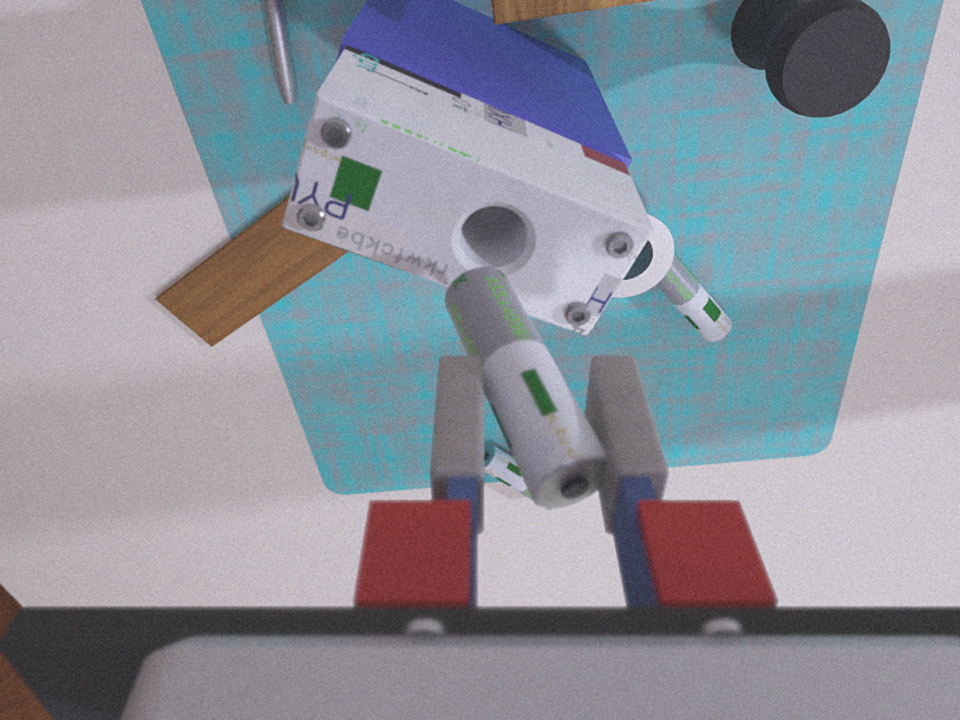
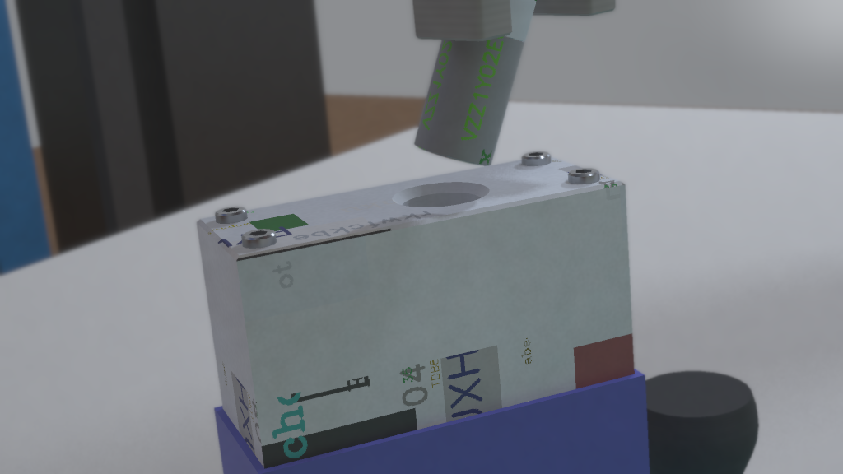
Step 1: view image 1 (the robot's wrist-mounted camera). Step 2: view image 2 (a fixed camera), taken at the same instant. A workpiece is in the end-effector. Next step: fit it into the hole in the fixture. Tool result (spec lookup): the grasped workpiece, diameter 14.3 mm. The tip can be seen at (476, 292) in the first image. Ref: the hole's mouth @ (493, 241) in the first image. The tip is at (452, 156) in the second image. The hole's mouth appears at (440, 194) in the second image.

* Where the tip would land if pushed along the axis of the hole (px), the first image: (476, 271)
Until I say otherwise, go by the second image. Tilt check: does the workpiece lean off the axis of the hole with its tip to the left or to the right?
Left
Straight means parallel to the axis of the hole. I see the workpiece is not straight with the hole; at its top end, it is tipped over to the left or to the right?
It is tipped to the right.
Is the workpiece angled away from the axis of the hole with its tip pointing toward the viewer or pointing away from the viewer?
Toward
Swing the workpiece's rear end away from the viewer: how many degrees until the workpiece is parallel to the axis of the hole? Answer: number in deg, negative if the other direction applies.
-7
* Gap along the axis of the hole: 9 mm
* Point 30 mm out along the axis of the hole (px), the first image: (496, 319)
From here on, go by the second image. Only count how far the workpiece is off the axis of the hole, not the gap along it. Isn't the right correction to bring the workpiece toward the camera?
No
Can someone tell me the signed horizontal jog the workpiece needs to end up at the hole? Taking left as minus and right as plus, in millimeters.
-3 mm
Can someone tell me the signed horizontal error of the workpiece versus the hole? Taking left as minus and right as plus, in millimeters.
+3 mm
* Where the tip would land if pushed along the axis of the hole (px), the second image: (456, 203)
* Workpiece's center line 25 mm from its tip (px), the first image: (518, 376)
